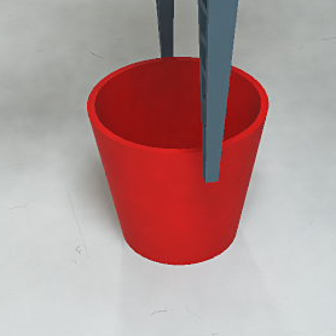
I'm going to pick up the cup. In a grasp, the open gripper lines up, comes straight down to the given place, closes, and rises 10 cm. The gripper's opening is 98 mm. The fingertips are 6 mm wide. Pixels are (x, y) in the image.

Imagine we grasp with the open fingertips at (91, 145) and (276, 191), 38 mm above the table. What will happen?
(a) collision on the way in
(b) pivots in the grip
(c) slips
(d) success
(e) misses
d
